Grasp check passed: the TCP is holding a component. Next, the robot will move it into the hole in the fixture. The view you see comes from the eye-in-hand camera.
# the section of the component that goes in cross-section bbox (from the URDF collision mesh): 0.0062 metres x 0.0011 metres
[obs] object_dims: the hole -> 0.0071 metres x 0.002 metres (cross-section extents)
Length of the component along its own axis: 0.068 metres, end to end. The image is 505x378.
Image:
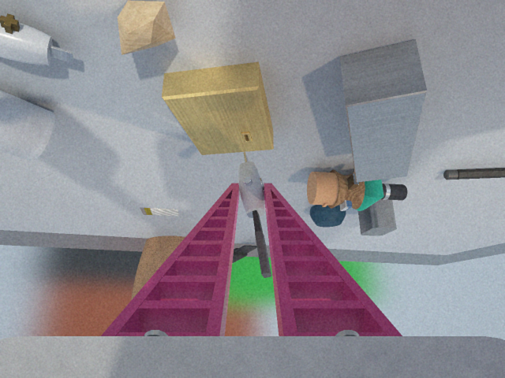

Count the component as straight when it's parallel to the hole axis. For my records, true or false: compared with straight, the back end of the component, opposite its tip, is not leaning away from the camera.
True

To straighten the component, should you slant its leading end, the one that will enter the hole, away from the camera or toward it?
toward

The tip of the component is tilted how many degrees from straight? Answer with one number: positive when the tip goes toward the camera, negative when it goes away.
-8°

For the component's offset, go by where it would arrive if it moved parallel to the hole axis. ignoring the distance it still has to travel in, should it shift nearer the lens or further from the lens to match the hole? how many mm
nearer the lens, 5 mm

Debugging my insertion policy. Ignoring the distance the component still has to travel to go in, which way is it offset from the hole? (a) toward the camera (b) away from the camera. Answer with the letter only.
b

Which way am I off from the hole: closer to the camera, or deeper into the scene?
Deeper into the scene.

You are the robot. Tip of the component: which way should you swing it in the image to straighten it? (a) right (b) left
a

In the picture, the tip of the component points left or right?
left
